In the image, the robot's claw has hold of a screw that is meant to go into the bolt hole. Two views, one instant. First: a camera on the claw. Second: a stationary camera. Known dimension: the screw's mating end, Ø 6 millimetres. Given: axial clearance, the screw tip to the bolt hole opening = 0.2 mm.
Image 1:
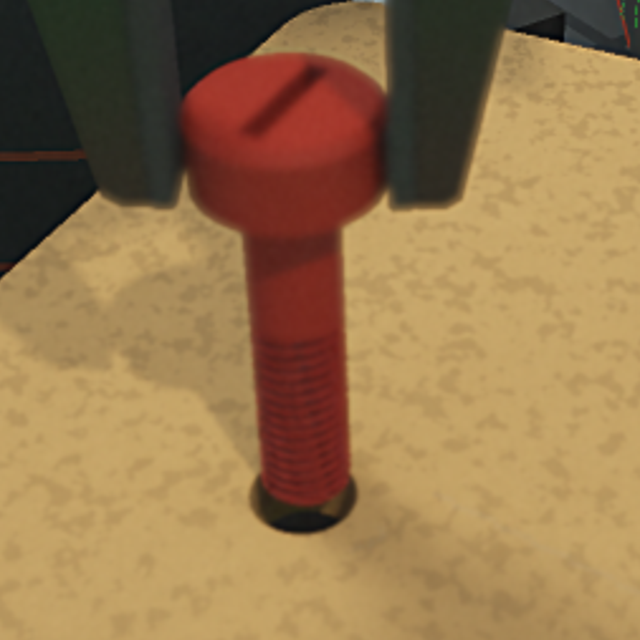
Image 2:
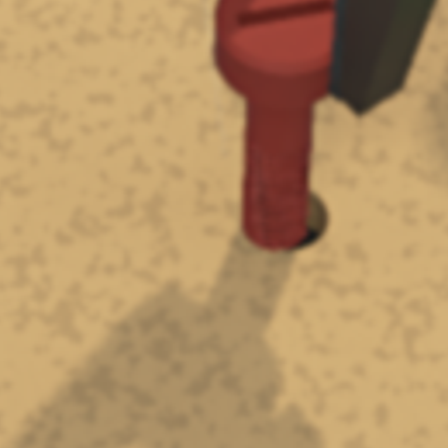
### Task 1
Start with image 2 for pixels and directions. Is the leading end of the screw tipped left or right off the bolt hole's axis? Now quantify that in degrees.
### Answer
0 deg
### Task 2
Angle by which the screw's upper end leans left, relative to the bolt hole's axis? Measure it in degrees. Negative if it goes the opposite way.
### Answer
0
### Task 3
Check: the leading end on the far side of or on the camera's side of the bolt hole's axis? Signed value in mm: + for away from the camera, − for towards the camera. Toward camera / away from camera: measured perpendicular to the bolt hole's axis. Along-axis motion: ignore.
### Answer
-1.0
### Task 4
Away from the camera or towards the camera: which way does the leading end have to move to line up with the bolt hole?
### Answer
Away
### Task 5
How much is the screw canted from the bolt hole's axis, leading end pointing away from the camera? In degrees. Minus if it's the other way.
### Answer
0
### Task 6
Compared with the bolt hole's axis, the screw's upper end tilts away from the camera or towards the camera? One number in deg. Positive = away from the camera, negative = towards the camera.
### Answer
0
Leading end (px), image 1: (306,474)
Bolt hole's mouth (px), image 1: (303,494)
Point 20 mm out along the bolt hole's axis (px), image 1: (288,252)
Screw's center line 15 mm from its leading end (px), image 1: (296,300)
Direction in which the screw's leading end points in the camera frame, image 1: [0.01, 0.80, 0.60]
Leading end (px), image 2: (273,225)
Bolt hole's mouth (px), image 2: (288,217)
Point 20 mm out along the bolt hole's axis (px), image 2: (296,77)
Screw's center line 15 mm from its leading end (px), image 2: (279,121)
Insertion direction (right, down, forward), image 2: [-0.08, 0.56, 0.82]
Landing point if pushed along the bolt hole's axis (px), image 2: (273,226)
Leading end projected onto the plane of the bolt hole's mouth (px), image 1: (306,476)
